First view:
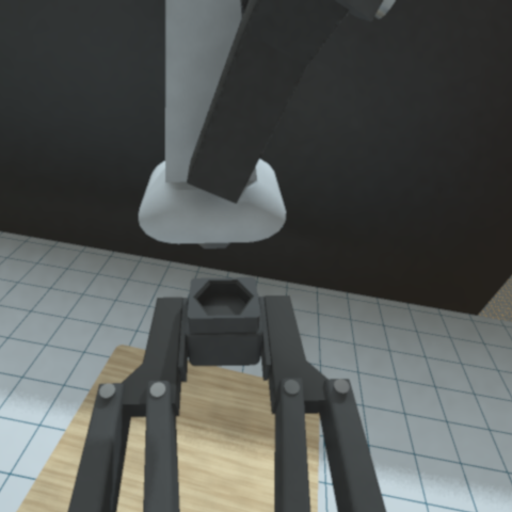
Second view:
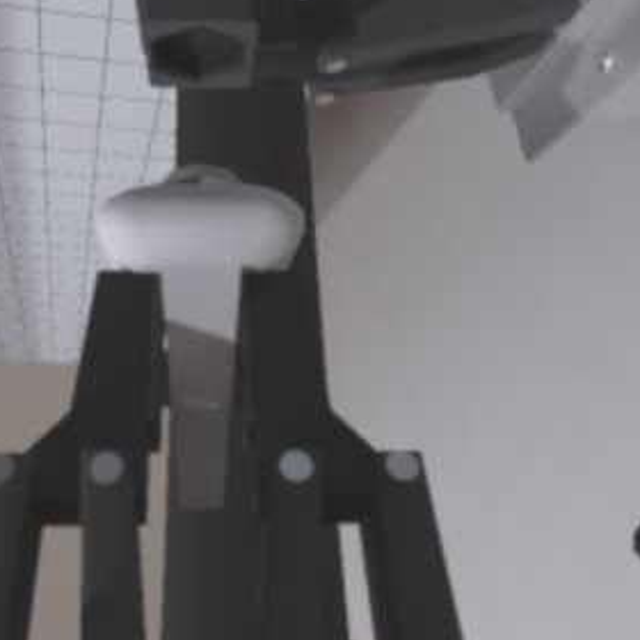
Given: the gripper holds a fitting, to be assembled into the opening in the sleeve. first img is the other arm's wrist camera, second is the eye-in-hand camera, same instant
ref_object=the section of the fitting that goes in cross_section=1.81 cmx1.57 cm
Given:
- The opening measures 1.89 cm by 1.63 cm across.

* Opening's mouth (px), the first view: [223, 296]
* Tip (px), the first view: [214, 238]
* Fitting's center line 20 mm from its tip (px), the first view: [211, 170]
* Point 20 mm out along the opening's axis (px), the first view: [222, 246]
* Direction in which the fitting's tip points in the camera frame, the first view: [0.01, 0.72, 0.69]
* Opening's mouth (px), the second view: [199, 57]
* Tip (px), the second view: [200, 175]
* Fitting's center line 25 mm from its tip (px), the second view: [200, 306]
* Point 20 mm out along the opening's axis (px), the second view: [199, 155]
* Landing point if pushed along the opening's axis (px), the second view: [200, 63]
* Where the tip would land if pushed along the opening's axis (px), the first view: [216, 297]
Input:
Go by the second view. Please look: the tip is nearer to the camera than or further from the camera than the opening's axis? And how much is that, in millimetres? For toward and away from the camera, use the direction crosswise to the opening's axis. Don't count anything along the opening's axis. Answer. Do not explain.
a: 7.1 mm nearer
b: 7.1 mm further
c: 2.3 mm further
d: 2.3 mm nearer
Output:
c
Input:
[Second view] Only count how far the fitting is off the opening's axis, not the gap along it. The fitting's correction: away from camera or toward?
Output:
Toward the camera.
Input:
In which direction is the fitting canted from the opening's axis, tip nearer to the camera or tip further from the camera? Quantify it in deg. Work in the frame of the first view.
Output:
0 deg
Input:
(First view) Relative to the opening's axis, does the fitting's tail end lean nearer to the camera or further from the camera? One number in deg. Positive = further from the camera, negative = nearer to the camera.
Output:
0
